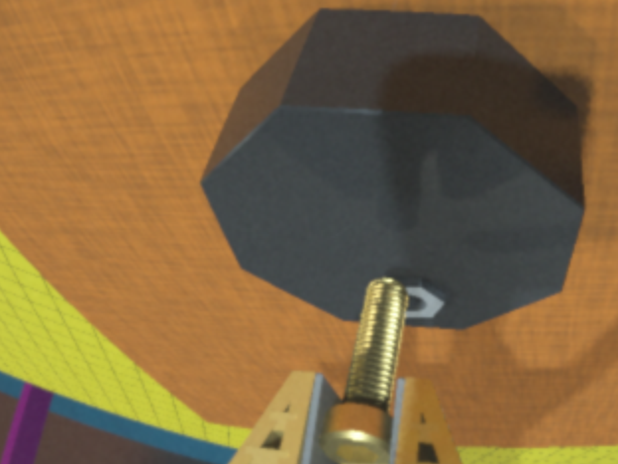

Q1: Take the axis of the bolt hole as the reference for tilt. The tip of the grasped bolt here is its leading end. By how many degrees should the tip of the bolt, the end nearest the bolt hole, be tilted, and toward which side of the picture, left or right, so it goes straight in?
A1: 3° to the left

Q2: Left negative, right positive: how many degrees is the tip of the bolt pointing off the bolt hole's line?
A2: 3°
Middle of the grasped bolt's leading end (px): (388, 291)
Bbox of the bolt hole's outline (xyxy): [391, 294, 427, 311]

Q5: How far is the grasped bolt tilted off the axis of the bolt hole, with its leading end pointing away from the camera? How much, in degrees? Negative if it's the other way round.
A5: 13

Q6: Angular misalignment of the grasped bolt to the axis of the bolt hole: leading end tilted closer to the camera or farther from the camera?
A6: Farther
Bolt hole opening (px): (409, 303)

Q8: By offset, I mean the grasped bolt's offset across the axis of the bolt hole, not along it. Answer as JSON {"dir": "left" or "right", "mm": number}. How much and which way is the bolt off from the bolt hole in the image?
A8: {"dir": "left", "mm": 4.6}

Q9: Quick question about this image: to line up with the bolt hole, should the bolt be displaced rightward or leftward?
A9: It should be displaced rightward.
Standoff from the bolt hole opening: 9.5 mm

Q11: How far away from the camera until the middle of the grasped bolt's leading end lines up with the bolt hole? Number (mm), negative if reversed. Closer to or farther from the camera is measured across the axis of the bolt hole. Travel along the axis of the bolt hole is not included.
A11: 21.6

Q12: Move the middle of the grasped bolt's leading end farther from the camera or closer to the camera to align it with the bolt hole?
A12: Farther
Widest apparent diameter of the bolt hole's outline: 36 px
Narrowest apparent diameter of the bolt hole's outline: 17 px
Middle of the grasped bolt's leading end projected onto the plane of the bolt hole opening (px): (394, 250)
